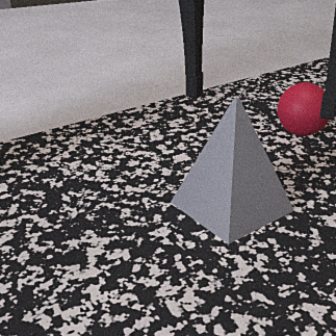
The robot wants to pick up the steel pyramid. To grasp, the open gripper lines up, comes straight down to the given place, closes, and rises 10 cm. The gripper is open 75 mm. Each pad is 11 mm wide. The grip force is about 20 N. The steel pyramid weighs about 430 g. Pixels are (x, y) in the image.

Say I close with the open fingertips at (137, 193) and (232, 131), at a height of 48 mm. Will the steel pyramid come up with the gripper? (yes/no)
no
